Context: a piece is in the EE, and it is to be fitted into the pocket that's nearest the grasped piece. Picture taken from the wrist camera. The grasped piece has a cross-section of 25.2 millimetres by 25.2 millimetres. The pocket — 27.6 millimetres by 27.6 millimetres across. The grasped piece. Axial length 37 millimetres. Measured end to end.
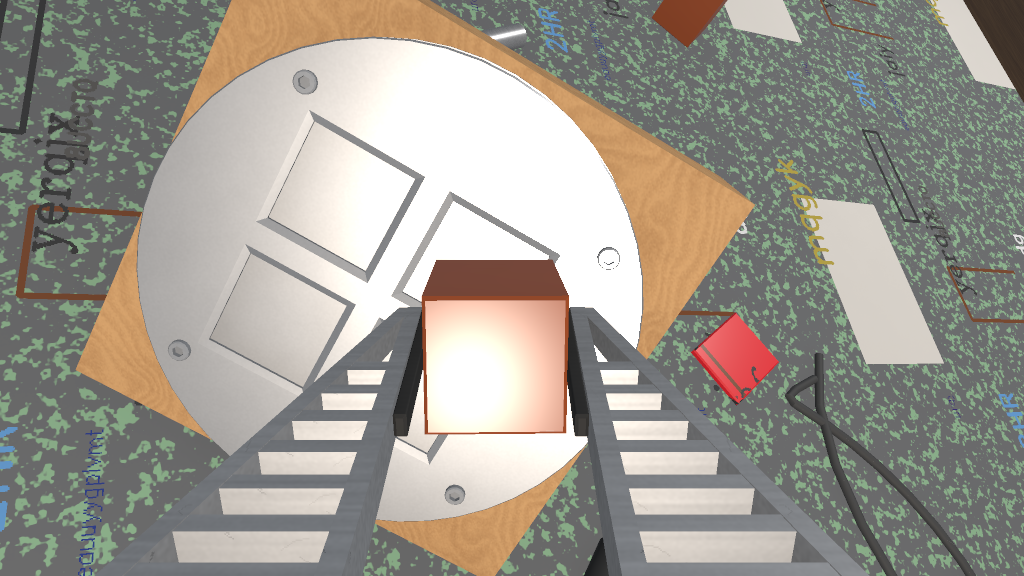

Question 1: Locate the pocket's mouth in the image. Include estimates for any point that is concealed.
(474, 275)
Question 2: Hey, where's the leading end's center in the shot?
(494, 315)
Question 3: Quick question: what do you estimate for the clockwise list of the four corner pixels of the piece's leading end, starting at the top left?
(439, 262), (549, 261), (547, 366), (441, 367)
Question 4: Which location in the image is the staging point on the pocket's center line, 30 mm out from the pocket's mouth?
(461, 317)
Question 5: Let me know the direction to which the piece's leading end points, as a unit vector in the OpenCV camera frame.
[-0.03, -0.21, 0.98]
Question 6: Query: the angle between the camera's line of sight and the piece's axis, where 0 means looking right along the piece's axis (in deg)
14 deg
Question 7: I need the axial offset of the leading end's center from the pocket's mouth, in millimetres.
25.0 mm
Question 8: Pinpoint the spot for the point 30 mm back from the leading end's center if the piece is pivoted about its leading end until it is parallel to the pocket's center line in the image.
(482, 371)
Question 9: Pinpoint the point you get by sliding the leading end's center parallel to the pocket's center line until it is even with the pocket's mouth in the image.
(501, 281)
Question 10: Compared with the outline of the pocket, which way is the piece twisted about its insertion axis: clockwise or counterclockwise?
It's twisted counterclockwise.
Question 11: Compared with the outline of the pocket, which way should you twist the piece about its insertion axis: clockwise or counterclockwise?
Twist it clockwise.
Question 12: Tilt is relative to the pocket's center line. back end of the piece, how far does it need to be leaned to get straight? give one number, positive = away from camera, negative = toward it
+7°
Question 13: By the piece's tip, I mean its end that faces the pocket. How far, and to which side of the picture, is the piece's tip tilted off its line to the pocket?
3° to the left
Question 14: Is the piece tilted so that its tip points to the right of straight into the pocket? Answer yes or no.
no
